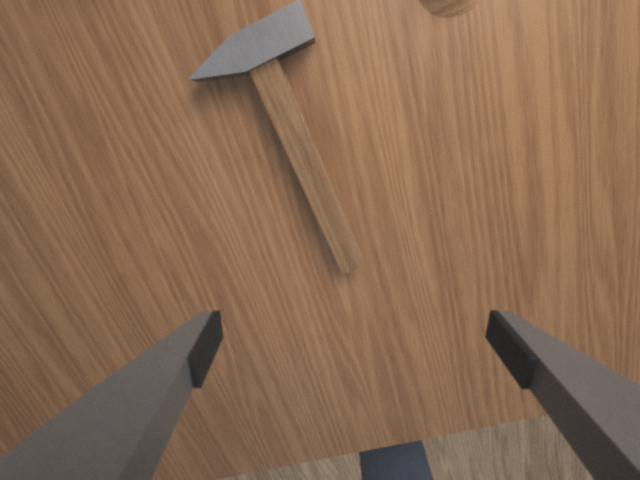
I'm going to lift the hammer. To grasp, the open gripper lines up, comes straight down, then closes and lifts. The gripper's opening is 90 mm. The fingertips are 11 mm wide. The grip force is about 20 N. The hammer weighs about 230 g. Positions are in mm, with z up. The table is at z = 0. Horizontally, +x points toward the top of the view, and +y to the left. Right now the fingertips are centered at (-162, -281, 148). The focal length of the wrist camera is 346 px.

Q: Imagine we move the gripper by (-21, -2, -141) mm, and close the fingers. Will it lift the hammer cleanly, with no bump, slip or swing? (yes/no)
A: no
